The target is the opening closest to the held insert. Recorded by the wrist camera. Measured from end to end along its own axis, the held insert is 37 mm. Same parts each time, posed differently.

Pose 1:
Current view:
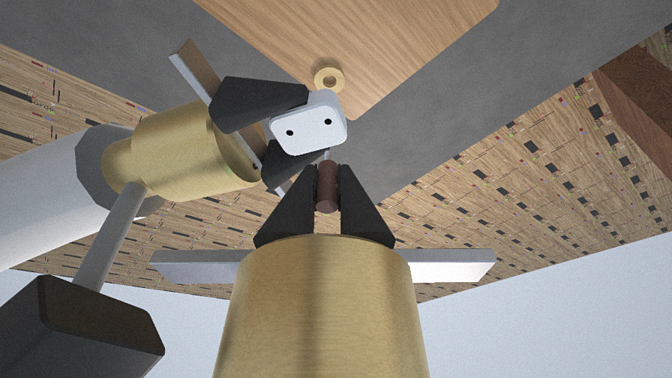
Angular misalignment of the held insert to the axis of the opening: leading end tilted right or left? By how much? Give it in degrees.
0°

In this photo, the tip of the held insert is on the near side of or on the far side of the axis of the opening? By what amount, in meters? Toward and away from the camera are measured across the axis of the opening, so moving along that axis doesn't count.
0.0037 m to the far side

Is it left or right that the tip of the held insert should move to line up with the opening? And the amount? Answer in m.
0.0005 m left

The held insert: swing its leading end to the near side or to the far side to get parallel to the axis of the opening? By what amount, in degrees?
0°

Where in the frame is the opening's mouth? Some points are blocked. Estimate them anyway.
[328, 121]

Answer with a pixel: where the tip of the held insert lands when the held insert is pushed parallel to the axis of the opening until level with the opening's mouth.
[328, 126]

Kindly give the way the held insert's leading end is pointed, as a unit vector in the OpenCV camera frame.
[-0.01, -0.76, 0.65]

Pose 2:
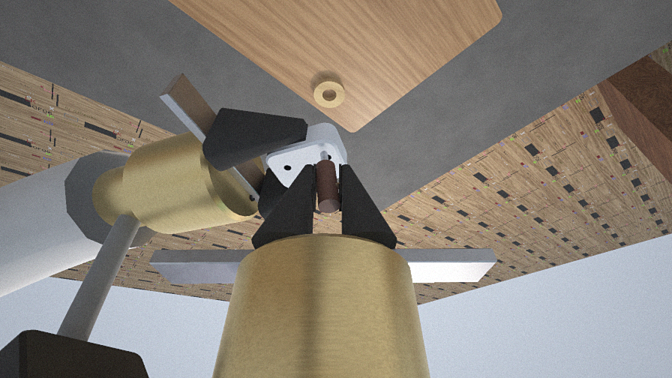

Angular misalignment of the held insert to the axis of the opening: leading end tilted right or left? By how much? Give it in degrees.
5° left

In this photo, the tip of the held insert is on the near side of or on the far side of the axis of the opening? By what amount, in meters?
0.0050 m to the near side

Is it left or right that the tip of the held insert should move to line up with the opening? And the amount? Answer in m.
0.0021 m right

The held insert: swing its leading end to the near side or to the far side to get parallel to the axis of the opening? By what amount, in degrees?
2° to the near side

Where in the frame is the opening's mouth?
[327, 157]

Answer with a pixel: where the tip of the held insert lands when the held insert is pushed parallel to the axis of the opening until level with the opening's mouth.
[324, 150]

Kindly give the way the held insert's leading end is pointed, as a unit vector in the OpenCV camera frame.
[-0.11, -0.74, 0.66]

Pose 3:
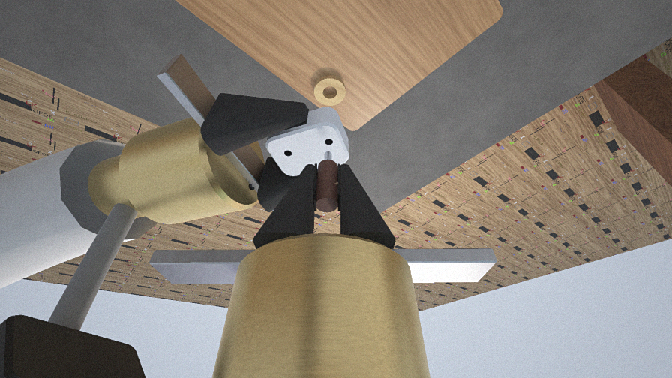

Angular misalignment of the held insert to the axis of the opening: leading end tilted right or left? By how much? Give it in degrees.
0°

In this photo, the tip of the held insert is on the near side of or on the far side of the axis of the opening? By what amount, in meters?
0.0038 m to the far side

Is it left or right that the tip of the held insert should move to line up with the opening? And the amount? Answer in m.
0.0003 m right

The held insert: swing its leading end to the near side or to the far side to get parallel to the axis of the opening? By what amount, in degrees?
2° to the near side

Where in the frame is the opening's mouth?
[328, 142]

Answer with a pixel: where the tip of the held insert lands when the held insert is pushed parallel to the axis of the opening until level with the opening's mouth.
[328, 147]

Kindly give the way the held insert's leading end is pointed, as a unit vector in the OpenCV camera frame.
[-0.01, -0.72, 0.69]

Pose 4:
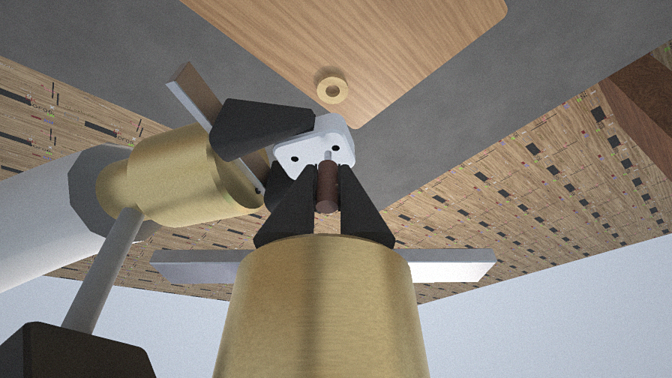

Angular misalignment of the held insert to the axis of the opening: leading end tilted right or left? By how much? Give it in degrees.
0°

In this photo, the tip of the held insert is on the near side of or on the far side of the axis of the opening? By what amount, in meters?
0.0001 m to the far side

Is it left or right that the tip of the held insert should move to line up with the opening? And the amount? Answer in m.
0.0042 m right

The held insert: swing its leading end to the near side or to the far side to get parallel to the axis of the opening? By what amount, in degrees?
0°

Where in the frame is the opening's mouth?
[335, 148]

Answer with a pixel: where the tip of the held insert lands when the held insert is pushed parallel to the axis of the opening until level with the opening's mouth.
[328, 148]

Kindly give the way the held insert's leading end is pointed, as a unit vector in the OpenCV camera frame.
[-0.01, -0.76, 0.65]

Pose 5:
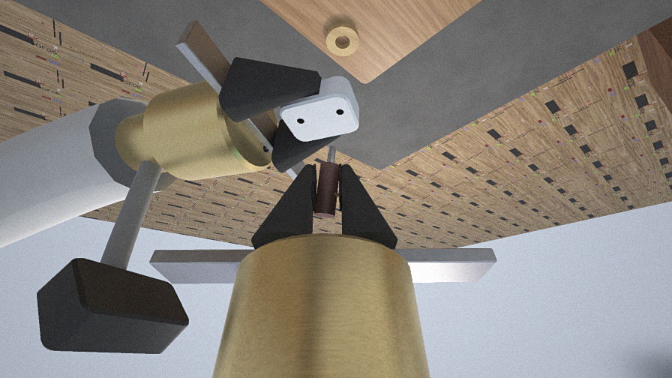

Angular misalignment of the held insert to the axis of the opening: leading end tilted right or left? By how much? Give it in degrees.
3° right

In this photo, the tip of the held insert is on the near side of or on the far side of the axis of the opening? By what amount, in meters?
0.0002 m to the far side

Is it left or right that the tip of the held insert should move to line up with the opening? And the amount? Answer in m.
0.0031 m right

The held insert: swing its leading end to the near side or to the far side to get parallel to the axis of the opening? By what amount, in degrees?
14° to the far side

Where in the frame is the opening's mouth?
[339, 112]

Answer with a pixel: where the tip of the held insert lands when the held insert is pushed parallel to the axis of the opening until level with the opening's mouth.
[334, 112]

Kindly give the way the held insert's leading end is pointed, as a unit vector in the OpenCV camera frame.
[0.10, -0.95, 0.30]
